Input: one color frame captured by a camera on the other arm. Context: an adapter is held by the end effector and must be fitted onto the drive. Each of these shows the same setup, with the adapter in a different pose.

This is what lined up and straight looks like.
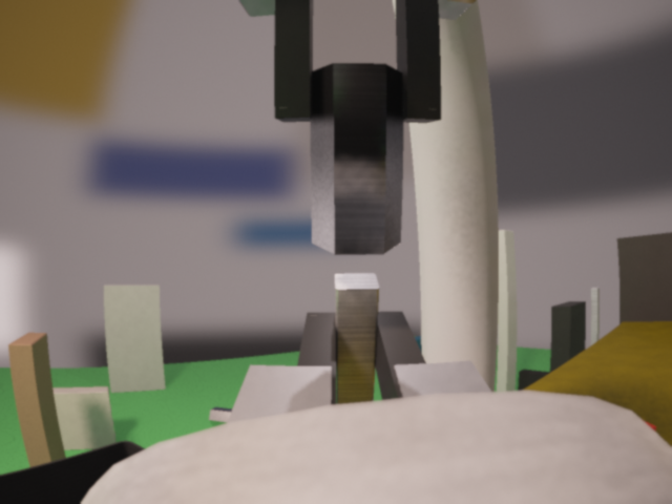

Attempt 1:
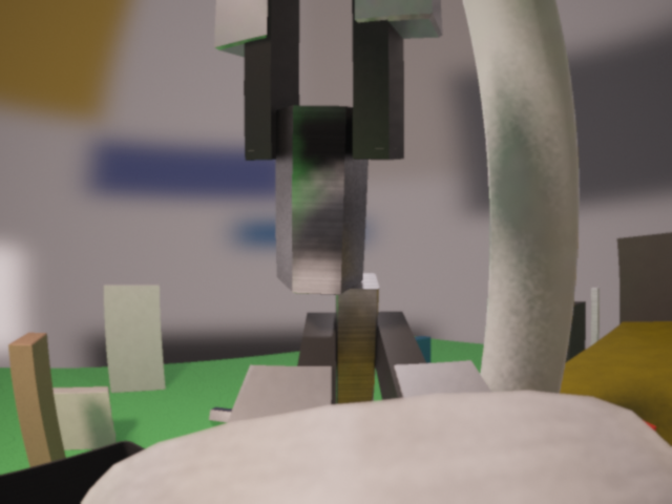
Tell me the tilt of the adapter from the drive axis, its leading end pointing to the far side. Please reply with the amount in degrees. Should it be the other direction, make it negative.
0
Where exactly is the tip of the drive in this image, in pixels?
(356, 280)
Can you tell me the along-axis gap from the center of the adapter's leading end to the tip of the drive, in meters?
0.0005 m
